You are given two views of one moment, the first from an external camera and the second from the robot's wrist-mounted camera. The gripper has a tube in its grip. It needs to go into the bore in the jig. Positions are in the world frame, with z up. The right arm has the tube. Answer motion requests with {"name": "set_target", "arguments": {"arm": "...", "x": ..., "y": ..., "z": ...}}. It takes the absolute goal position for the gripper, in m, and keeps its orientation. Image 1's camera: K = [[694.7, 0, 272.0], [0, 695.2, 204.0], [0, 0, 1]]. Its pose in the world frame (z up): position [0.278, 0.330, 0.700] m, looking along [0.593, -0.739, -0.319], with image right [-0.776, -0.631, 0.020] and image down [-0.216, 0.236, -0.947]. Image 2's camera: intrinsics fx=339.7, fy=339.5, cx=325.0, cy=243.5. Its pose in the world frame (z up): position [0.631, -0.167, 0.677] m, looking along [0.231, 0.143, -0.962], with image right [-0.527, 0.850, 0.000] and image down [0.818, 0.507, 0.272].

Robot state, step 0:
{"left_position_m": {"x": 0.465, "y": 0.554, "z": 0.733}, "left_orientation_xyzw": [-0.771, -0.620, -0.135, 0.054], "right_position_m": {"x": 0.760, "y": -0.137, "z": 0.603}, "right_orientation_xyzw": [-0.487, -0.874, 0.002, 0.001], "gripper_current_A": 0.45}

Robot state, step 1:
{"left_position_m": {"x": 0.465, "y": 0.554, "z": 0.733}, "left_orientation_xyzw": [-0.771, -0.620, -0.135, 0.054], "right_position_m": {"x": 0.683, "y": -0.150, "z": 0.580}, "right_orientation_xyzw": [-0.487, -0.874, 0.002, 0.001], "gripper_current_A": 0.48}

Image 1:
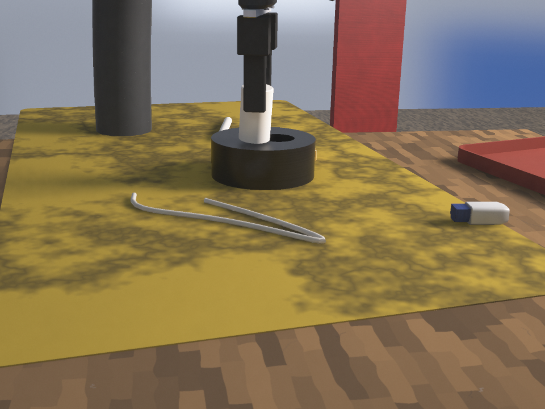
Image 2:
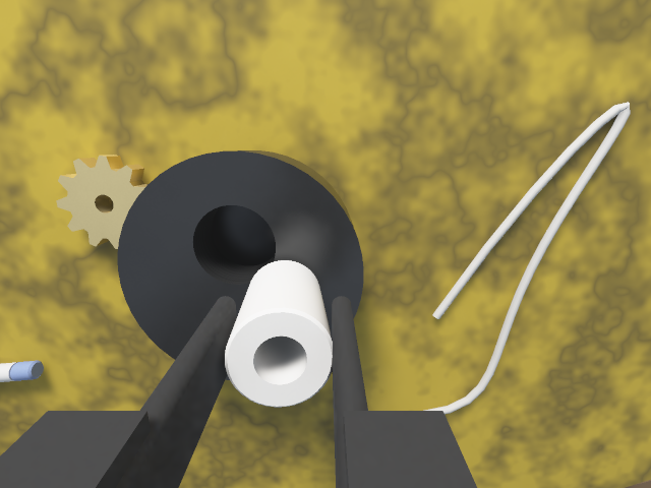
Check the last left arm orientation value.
[-0.771, -0.620, -0.135, 0.054]
